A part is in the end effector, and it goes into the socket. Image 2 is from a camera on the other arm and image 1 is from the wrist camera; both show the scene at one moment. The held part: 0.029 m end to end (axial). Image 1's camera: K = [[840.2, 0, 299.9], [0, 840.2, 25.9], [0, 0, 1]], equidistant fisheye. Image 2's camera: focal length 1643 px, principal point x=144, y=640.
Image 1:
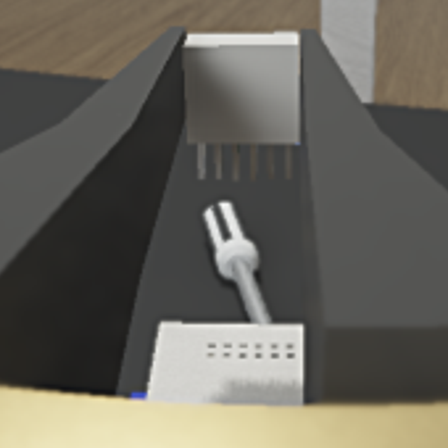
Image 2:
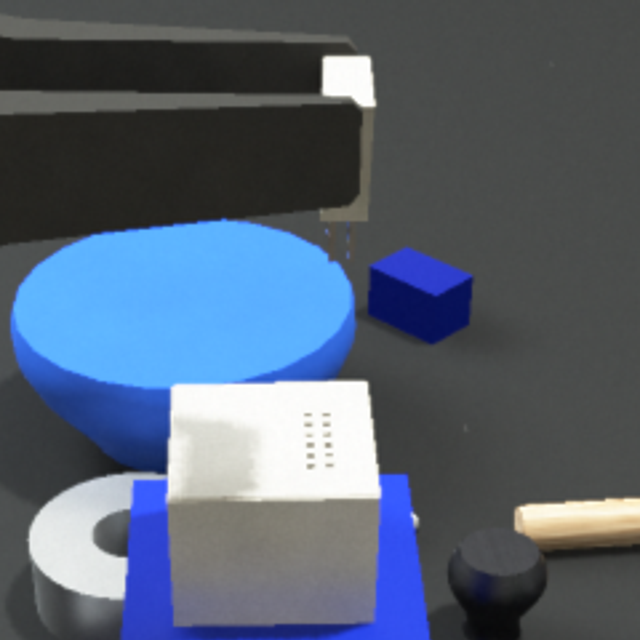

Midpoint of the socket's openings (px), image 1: x=251, y=350
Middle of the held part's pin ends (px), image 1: x=245, y=175
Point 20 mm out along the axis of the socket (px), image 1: x=250, y=275
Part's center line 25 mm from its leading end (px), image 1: x=242, y=57
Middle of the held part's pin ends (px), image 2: x=340, y=239
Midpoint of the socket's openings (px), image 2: x=318, y=439
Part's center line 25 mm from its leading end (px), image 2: x=347, y=102
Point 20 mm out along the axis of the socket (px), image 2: x=320, y=350
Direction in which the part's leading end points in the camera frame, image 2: [0.03, 0.77, 0.64]
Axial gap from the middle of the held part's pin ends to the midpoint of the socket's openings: 42.1 mm
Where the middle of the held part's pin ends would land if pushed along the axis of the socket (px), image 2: x=335, y=436
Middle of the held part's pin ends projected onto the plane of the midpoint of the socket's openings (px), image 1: x=246, y=341

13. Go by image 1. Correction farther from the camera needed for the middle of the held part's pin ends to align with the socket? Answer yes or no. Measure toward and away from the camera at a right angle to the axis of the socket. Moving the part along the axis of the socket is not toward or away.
No

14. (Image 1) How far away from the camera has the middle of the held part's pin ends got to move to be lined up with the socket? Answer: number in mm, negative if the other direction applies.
-3.2

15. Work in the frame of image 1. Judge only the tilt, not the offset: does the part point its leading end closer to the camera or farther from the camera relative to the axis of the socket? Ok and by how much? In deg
Closer, 1°

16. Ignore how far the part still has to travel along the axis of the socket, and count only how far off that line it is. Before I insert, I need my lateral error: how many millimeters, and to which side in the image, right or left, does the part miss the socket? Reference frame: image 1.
1.0 mm, left

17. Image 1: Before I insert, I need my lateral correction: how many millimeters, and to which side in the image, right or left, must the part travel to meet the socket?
1.0 mm, right

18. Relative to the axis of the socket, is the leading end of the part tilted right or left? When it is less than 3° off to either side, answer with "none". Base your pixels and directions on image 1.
none

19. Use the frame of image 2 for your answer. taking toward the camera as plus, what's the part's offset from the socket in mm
-1.2 mm

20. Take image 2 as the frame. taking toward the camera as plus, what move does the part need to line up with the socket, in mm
+1.2 mm
